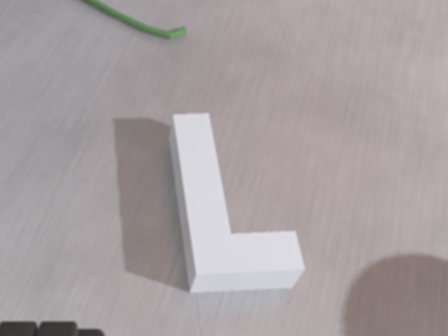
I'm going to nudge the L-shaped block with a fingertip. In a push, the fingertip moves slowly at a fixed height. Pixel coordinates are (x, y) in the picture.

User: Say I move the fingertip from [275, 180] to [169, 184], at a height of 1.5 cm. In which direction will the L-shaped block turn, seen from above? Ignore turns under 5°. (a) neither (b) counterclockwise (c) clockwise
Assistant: b
